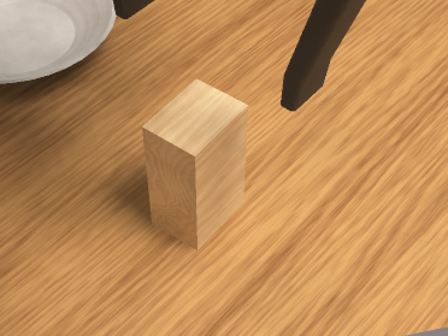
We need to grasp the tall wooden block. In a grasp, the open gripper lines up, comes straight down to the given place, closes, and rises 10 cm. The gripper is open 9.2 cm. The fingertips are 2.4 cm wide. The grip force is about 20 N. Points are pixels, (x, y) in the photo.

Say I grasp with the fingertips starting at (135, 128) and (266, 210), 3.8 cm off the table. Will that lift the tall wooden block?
Yes
